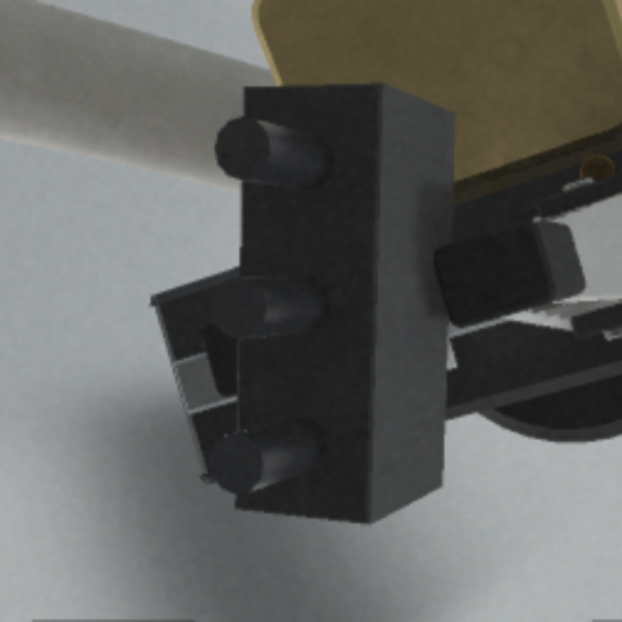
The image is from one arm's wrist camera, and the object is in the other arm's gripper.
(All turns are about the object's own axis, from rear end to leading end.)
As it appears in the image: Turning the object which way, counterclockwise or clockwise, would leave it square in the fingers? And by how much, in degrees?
Counterclockwise, 19 degrees
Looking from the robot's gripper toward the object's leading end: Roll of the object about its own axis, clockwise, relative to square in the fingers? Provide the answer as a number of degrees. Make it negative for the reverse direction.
-19
